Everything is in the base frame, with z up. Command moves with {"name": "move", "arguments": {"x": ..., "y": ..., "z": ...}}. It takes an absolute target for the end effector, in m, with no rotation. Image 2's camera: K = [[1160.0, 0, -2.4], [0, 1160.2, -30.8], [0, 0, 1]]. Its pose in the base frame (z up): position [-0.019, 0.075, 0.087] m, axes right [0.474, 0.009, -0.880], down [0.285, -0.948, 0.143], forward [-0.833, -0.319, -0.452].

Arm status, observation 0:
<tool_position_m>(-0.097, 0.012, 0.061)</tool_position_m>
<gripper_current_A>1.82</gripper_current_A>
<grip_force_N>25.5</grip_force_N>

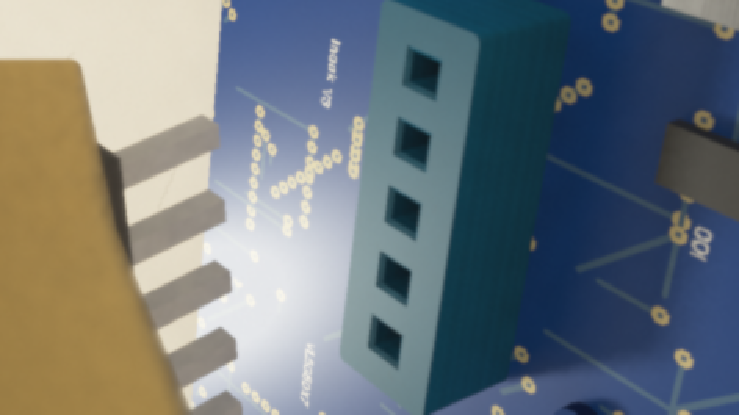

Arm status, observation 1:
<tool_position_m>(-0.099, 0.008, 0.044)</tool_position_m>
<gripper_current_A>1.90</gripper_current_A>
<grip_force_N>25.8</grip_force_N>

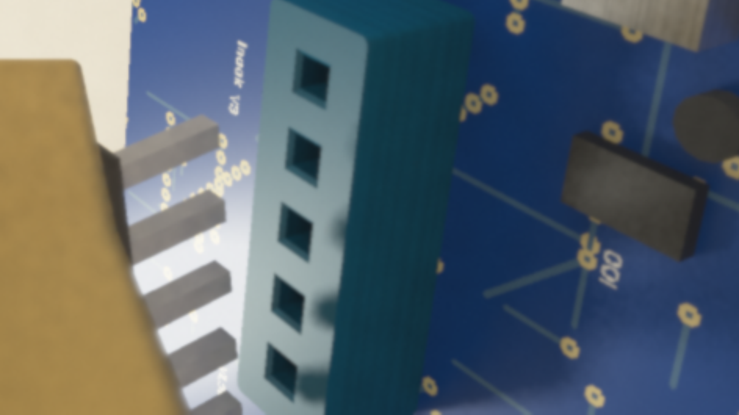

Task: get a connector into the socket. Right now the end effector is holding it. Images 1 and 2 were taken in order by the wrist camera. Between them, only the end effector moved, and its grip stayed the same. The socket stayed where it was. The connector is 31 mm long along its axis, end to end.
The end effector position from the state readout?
(-0.099, 0.008, 0.044)
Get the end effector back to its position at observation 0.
{"name": "move", "arguments": {"x": -0.097, "y": 0.012, "z": 0.061}}
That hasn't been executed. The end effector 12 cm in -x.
{"name": "move", "arguments": {"x": -0.219, "y": 0.008, "z": 0.044}}
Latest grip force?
25.8 N
